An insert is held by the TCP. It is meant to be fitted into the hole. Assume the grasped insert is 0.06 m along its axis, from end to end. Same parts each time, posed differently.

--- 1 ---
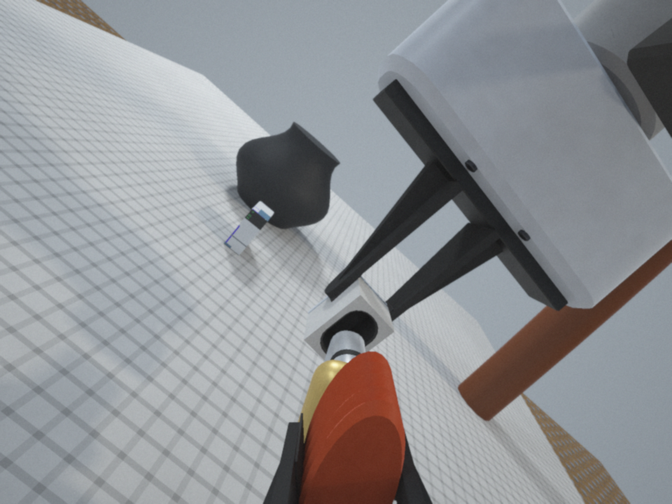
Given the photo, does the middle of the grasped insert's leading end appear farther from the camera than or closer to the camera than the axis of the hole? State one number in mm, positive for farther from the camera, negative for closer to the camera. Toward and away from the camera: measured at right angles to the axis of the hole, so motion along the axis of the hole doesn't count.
2.4

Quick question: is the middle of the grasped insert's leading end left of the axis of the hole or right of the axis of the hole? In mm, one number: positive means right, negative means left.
-2.2

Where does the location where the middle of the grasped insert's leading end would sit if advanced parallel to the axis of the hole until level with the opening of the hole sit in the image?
(343, 341)

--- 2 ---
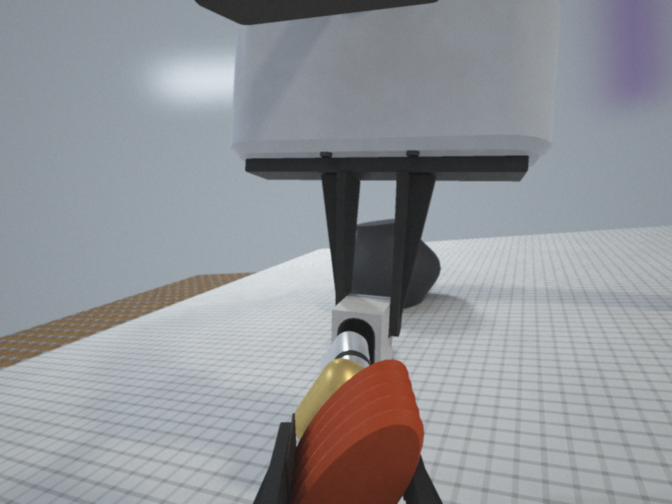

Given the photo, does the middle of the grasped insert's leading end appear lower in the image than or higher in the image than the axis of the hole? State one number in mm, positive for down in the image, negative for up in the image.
-2.1

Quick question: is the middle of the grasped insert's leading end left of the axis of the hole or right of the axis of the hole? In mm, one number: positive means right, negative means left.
-0.8

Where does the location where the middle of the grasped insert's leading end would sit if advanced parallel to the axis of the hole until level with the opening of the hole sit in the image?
(353, 341)
